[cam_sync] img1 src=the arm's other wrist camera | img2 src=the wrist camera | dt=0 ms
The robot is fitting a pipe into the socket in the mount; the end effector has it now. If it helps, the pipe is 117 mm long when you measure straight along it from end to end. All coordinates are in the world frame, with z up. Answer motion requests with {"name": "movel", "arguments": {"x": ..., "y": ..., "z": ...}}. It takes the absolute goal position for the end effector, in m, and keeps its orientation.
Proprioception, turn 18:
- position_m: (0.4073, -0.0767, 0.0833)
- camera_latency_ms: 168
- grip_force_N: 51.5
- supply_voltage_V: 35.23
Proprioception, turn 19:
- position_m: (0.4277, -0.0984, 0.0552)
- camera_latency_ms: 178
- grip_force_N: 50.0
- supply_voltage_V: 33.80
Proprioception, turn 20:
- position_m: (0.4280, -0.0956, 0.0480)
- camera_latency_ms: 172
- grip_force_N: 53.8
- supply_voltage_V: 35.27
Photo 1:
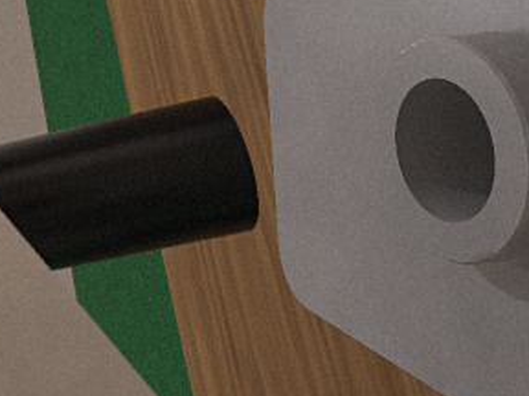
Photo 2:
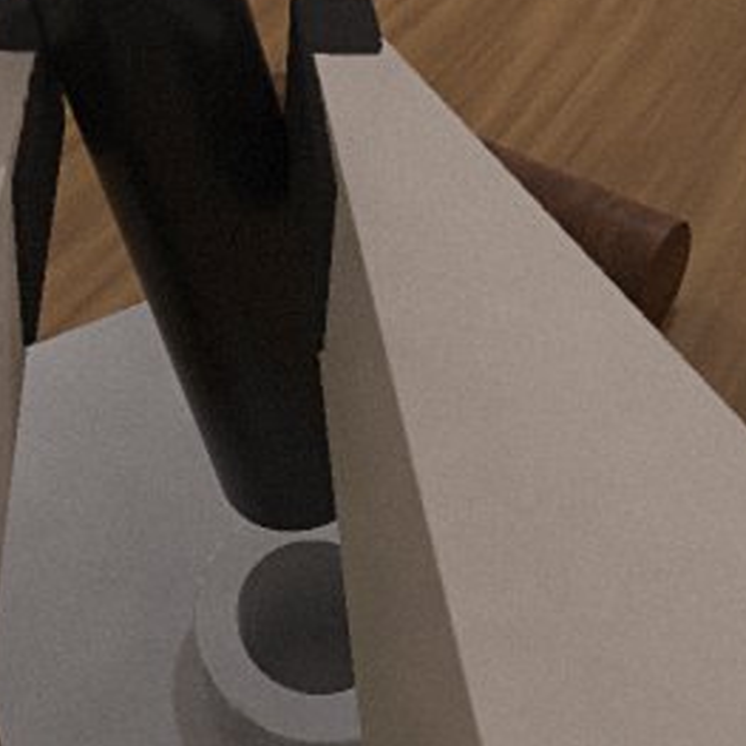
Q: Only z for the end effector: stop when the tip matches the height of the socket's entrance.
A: {"name": "movel", "arguments": {"x": 0.4280, "y": -0.0956, "z": 0.0202}}
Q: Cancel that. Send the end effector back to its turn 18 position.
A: {"name": "movel", "arguments": {"x": 0.4073, "y": -0.0767, "z": 0.0833}}
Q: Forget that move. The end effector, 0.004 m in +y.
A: {"name": "movel", "arguments": {"x": 0.4280, "y": -0.0916, "z": 0.0480}}
